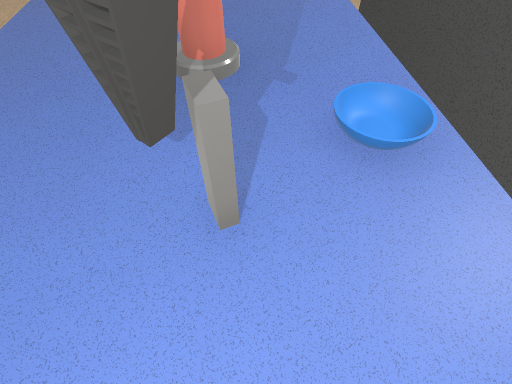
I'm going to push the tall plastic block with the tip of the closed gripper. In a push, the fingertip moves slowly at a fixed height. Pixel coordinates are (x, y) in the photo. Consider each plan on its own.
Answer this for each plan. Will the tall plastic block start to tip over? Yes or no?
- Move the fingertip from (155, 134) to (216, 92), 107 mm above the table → Yes
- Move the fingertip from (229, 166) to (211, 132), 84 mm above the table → Yes
